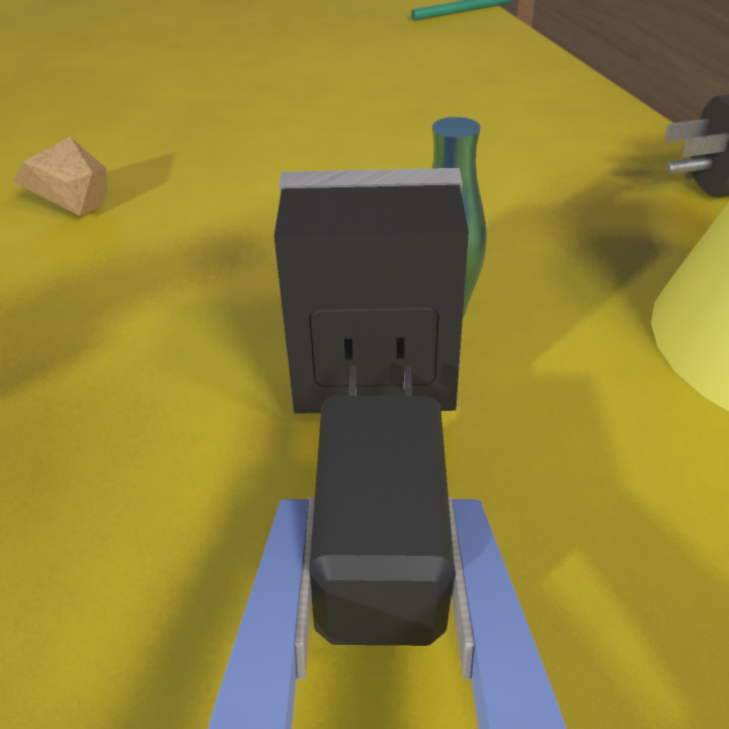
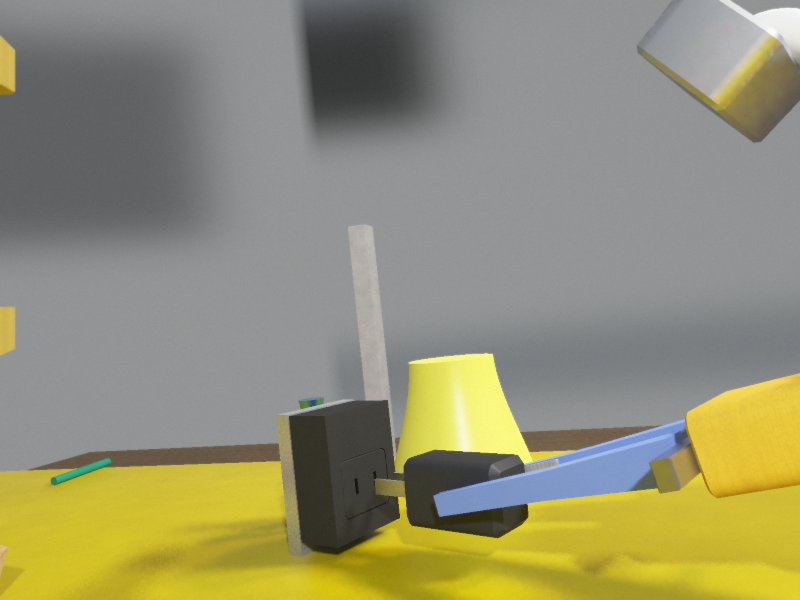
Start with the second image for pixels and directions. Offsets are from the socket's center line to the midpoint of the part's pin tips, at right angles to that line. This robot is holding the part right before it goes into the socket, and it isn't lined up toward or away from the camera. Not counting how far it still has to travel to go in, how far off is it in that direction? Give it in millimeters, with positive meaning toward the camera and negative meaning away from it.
-1 mm
